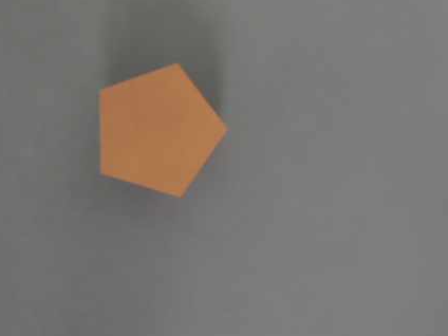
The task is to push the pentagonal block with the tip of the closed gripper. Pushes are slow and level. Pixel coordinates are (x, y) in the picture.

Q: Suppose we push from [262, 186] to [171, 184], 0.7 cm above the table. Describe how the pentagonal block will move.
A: It slides, and turns clockwise by about 35° (seen from above).
